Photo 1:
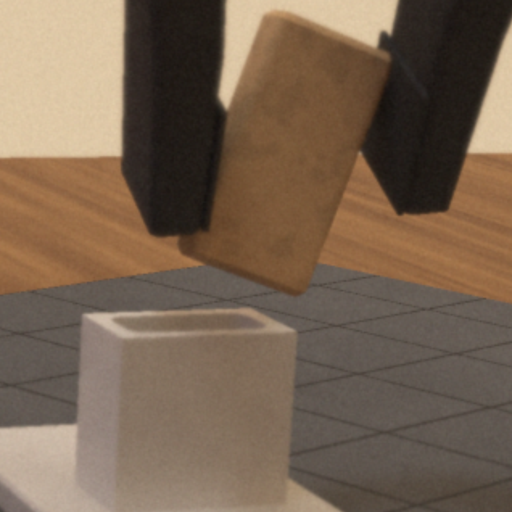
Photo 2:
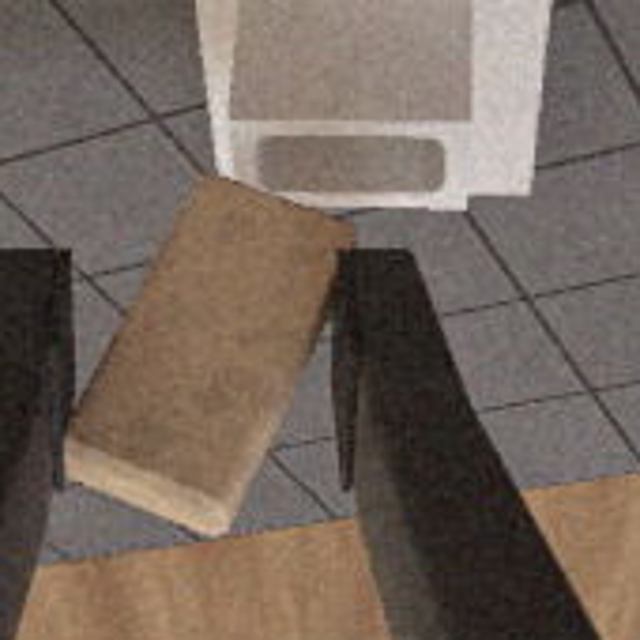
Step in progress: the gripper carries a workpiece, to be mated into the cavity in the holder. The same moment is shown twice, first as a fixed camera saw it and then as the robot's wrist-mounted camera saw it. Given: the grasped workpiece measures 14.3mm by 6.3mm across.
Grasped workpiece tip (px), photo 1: (238, 275)
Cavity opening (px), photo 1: (188, 322)
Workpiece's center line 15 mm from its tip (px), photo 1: (287, 145)
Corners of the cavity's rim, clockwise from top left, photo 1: (105, 317), (241, 312), (273, 328), (133, 333)
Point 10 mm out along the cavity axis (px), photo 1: (193, 231)
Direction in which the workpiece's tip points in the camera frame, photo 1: [-0.35, 0.93, 0.05]
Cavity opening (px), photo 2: (349, 165)
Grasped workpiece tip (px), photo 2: (282, 212)
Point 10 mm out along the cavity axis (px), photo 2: (345, 263)
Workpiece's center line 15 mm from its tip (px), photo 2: (208, 356)
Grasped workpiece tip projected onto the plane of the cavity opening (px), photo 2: (285, 164)
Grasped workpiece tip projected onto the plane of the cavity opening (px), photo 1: (235, 321)

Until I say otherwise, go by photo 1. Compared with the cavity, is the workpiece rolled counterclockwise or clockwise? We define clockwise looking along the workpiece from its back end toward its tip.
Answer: Clockwise

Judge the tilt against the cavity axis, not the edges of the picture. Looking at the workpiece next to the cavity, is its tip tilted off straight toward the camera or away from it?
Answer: Its tip is tilted off toward the camera.

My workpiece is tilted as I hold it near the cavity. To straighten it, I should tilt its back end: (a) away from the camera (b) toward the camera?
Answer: b

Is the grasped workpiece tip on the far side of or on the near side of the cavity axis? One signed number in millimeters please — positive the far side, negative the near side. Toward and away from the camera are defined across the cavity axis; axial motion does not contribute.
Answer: 2.2

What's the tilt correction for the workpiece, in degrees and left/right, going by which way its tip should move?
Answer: 18° right

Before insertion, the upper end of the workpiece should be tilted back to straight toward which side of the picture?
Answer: Left

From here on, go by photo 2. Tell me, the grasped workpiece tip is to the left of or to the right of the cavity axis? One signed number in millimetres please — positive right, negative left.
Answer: -5.5

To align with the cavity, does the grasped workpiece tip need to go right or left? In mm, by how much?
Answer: 5.5 mm right
